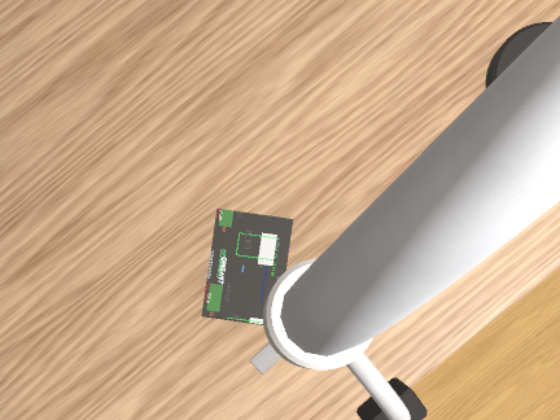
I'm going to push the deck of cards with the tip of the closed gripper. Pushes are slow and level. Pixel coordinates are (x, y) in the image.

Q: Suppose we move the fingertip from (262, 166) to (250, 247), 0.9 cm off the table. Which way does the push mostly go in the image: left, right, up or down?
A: down

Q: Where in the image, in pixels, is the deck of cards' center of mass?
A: (247, 268)

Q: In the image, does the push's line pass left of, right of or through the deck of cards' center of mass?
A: Through it

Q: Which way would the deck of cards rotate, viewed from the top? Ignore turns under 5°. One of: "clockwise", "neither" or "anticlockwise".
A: neither
